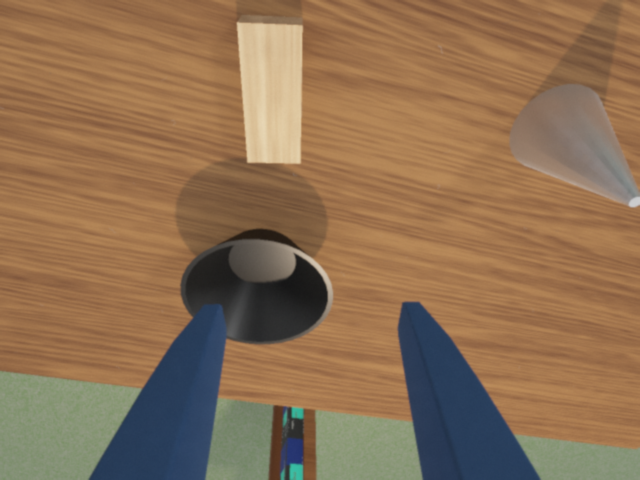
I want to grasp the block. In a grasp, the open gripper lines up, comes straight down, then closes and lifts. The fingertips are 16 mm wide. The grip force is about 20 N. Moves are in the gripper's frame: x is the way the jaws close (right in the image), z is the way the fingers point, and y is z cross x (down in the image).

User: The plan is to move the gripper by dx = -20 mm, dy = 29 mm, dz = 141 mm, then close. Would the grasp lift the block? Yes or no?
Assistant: No

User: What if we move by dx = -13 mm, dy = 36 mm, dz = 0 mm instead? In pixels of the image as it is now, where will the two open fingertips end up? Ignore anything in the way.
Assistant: (204, 377) and (356, 374)

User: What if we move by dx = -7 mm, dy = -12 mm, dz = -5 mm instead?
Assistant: (193, 304) and (385, 302)
